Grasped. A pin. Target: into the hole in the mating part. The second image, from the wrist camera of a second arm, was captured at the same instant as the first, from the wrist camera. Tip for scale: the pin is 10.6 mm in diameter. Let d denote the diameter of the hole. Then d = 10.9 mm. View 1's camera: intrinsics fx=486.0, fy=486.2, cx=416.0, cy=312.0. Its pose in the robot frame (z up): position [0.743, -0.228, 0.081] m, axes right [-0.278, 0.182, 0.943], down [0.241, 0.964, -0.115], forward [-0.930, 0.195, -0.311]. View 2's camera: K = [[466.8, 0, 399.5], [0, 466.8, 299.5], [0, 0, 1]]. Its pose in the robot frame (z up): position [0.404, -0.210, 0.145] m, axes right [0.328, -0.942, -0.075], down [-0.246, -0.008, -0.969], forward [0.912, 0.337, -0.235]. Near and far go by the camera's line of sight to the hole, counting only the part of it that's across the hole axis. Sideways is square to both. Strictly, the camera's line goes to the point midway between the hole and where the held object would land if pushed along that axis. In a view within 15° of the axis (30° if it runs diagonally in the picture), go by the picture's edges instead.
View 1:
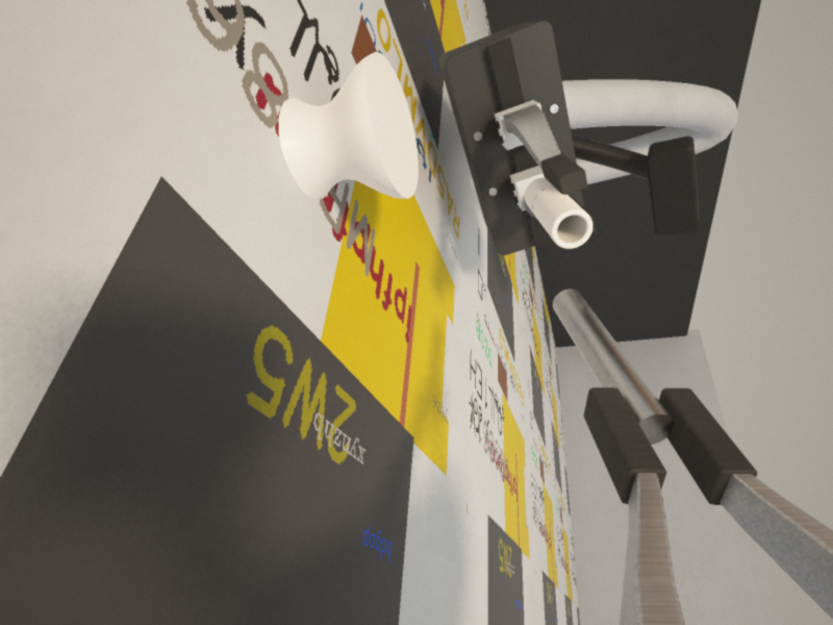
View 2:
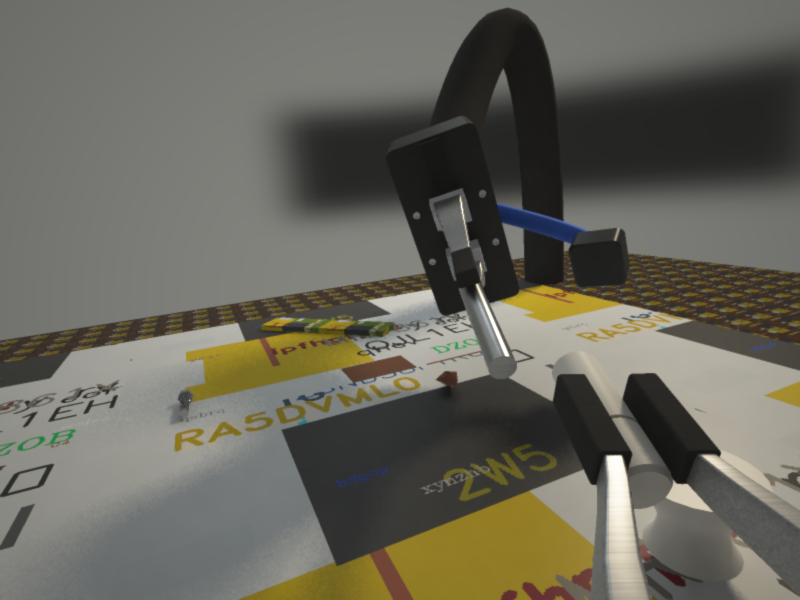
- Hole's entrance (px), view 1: (572, 229)
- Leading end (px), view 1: (567, 302)
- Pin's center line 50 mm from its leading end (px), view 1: (630, 395)
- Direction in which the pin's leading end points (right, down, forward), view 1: [-0.08, -0.52, 0.85]
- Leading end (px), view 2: (502, 367)
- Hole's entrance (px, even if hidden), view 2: (574, 369)
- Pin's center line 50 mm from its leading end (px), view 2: (475, 300)
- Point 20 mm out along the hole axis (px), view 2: (556, 337)
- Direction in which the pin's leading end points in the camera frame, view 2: [0.06, 0.49, -0.87]
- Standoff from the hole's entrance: 15.1 mm
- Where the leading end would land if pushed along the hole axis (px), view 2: (511, 394)
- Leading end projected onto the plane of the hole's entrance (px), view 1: (555, 283)

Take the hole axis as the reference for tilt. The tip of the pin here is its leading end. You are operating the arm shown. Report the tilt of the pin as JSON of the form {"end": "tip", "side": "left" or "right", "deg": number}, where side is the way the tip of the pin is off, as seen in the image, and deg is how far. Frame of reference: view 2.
{"end": "tip", "side": "right", "deg": 2}

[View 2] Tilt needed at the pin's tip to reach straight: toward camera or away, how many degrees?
Toward, 3°

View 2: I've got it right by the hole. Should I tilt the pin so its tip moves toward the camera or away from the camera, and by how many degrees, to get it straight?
Tip toward the camera, 3°

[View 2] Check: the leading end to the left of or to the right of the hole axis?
Left

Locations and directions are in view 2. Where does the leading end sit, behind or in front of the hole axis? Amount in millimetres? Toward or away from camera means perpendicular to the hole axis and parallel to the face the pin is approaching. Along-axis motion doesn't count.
Behind, 0.3 mm
